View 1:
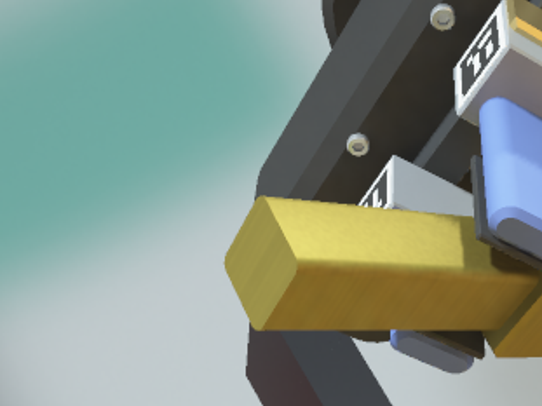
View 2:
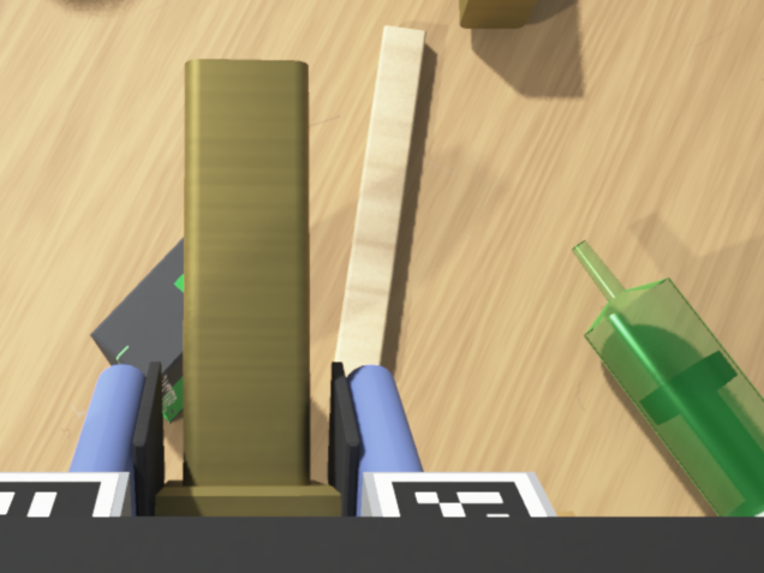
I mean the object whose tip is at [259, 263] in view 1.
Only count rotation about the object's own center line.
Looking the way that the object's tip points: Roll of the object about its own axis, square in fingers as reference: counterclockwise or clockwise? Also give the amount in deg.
3° clockwise
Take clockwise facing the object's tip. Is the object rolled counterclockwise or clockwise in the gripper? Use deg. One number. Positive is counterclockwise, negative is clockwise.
3
